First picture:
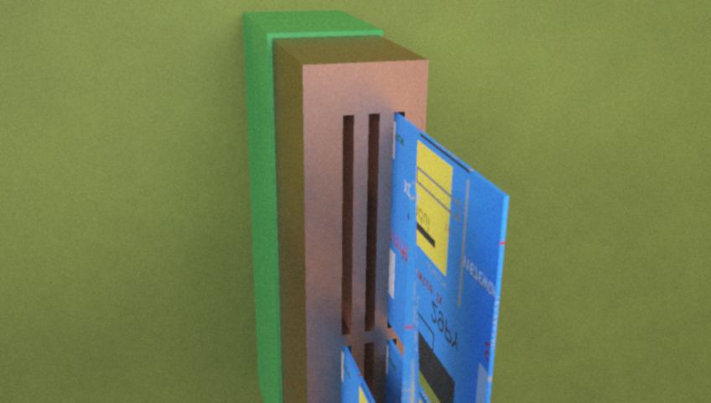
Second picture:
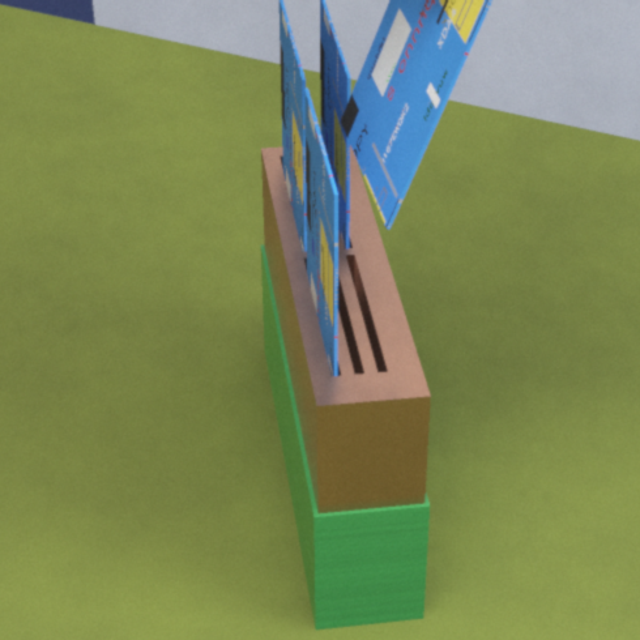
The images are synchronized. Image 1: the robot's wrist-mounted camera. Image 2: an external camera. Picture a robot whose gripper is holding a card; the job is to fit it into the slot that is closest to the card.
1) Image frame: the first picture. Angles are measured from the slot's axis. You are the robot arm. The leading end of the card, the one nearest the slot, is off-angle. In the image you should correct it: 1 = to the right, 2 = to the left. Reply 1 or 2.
2
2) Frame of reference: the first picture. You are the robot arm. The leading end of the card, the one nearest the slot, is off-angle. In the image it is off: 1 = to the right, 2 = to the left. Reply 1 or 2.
1
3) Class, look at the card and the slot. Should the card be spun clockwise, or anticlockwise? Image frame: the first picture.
clockwise
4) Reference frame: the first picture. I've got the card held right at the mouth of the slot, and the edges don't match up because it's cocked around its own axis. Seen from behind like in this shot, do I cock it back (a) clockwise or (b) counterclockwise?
a
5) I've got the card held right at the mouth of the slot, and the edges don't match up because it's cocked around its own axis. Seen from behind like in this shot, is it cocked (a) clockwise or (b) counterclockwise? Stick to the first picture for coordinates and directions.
b
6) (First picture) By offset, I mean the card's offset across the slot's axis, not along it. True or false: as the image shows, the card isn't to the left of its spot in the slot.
True
